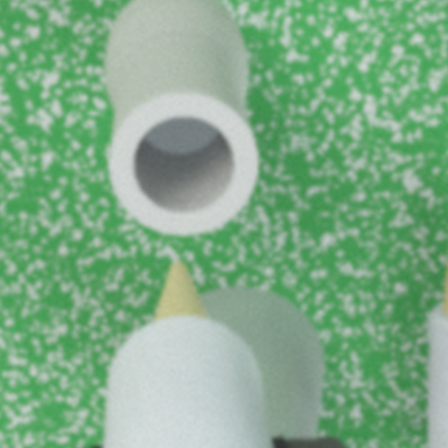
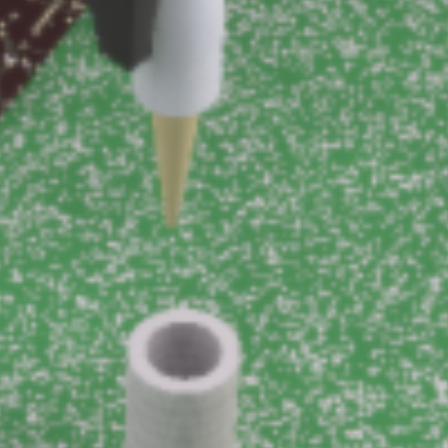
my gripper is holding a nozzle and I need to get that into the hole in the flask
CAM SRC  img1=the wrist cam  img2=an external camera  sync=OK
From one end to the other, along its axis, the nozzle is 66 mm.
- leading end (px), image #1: (178, 269)
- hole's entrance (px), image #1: (183, 165)
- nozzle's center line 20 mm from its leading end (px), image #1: (182, 338)
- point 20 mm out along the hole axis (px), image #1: (187, 210)
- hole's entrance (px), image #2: (183, 350)
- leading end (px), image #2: (171, 223)
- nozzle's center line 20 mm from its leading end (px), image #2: (174, 136)
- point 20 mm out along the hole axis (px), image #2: (187, 269)
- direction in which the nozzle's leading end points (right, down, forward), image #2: [-0.04, 0.60, 0.80]
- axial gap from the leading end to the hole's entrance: 26.7 mm
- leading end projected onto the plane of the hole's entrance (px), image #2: (166, 332)
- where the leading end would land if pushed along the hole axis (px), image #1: (175, 200)
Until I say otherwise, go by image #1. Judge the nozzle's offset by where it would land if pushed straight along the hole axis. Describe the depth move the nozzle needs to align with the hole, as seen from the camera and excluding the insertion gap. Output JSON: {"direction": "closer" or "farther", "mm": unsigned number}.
{"direction": "closer", "mm": 4.8}
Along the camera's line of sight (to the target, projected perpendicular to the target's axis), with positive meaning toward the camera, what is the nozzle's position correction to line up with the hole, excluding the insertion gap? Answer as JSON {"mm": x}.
{"mm": 4.8}
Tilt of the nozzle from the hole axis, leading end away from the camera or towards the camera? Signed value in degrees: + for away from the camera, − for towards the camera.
0.0
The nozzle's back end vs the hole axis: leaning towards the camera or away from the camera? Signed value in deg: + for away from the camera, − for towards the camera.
0.0
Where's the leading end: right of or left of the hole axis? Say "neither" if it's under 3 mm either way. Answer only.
neither
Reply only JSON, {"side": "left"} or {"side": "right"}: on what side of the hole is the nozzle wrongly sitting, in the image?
{"side": "left"}
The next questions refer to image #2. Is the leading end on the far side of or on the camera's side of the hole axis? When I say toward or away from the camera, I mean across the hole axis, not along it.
far side
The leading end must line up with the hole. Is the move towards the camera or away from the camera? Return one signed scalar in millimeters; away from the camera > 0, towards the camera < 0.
-4.0
